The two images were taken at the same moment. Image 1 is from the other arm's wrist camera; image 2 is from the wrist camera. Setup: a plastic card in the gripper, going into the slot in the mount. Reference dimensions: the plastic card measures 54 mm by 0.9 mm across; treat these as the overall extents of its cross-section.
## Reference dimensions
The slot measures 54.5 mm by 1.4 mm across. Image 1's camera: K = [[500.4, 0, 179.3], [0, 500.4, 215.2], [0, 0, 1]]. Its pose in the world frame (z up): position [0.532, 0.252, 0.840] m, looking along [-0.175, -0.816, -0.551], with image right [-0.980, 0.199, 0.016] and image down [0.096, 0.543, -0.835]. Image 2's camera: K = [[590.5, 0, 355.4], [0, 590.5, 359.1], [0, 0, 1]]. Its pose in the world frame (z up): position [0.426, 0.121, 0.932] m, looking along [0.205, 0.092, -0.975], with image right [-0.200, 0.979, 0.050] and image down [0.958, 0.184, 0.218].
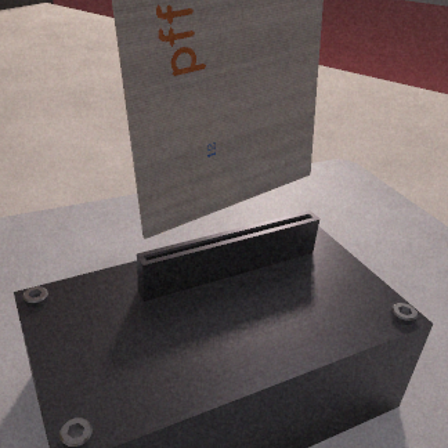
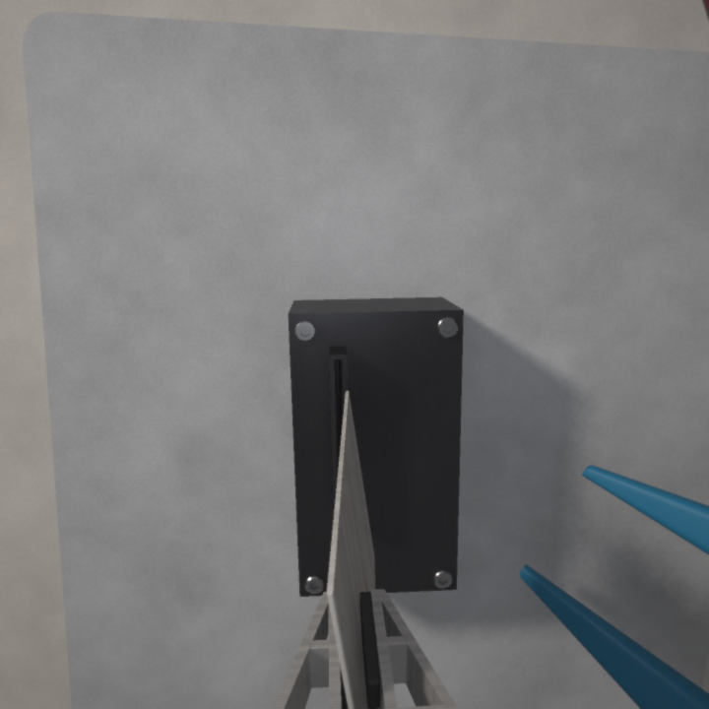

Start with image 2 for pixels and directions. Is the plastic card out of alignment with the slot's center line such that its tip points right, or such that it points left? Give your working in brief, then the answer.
Tip at (360, 476)
50 mm back along its center line: (359, 587)
If it were straight, that would be at (374, 573)
The difference has a component of 16.7 px left
At about 4.7 px/mm, that's 16.7 / 4.7 = 3.6 mm
Its tail end leans asin(3.6 / 50) = 4° that way, so its tip points right
Final answer: Right
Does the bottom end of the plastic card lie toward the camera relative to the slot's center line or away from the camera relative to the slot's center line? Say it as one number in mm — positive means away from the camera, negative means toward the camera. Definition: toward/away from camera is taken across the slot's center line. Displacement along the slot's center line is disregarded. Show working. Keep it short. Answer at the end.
Image 2: tip at (360, 476), slot at (340, 444)
Image 1: tip at (233, 204), slot at (233, 235)
Let g be the gap along the axis, d the offset away from image 2's camera, and s the offset to the right in image 2
s ≈ 5.2 mm
In image 2 it looks 9.6 mm out along the axis: 0.36 g + 0.93 d - 0.04 s = 9.6
In image 1 it looks 8.3 mm out along the axis: 0.82 g - 0.35 d - 0.46 s = 8.3
Solving: g = 15.1 mm, d = 4.7 mm
Final answer: 4.7
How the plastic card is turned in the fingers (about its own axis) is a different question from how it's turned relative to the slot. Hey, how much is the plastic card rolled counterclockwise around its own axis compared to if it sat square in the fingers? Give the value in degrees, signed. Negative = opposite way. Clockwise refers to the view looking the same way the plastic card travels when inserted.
8
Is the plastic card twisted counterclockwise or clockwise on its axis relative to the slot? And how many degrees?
7 degrees counterclockwise
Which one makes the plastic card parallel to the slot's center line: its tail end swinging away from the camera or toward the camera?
Toward
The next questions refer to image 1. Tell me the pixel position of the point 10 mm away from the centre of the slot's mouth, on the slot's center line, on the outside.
(236, 206)
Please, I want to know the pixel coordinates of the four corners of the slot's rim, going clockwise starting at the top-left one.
(148, 255), (306, 215), (308, 217), (150, 258)
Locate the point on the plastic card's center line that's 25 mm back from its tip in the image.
(232, 114)
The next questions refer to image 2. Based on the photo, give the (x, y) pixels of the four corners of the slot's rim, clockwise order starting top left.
(336, 364), (340, 363), (344, 520), (339, 521)
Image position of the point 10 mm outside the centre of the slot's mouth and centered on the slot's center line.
(341, 456)
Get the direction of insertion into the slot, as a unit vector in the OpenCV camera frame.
[-0.05, -0.22, 0.97]
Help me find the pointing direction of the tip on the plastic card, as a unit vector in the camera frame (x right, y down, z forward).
[0.01, -0.28, 0.96]
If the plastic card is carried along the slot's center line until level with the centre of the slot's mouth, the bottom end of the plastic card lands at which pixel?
(357, 457)
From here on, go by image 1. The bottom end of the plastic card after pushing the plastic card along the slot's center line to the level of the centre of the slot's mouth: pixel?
(229, 249)
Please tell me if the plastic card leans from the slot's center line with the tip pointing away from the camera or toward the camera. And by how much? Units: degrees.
1 degree toward
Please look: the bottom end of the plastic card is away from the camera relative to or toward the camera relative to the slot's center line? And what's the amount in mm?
7.0 mm toward
